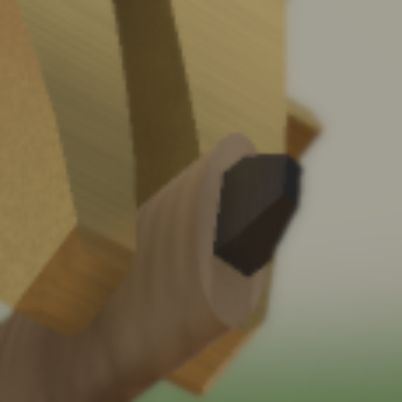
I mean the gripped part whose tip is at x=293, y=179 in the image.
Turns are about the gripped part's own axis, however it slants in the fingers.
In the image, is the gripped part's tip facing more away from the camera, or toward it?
toward
